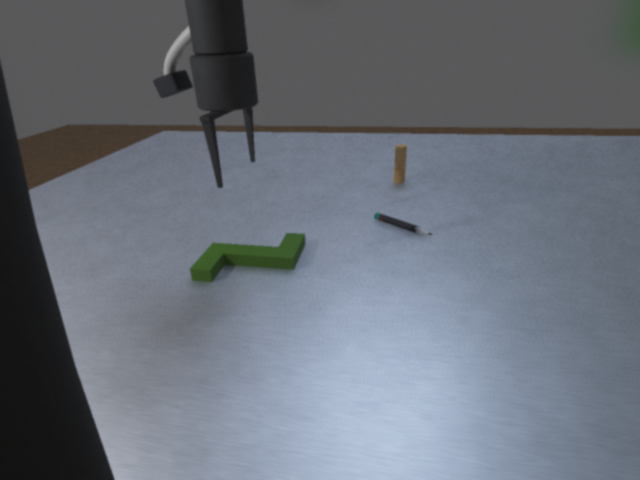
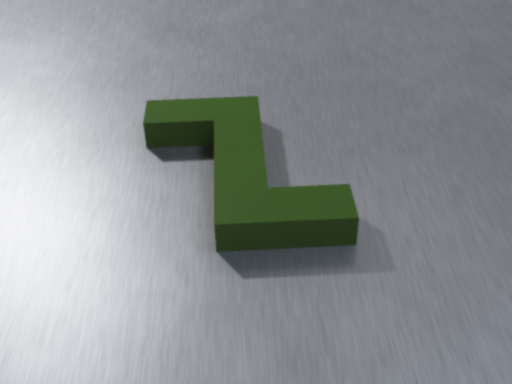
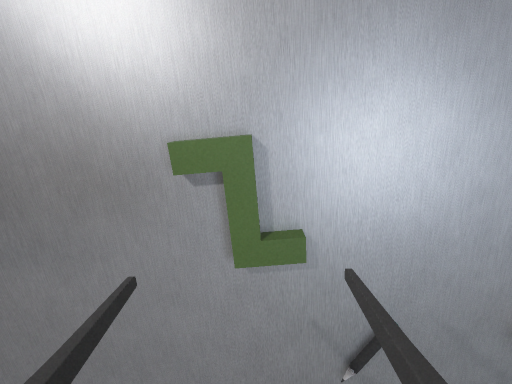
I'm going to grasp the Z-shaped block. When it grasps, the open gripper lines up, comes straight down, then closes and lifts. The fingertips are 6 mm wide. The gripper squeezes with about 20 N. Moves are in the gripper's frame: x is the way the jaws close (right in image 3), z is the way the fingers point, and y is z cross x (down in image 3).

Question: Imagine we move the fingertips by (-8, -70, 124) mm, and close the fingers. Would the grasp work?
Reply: No.

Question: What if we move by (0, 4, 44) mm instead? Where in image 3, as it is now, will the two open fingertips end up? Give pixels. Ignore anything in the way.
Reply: (168, 243) and (320, 238)

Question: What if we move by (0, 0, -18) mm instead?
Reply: (115, 309) and (360, 300)

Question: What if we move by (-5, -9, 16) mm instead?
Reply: (137, 248) and (324, 241)

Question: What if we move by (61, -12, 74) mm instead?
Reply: (257, 203) and (389, 198)

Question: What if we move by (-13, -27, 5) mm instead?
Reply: (103, 227) and (317, 219)

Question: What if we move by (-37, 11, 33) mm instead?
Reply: (106, 264) and (266, 258)

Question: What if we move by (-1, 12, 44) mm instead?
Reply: (168, 253) and (318, 247)
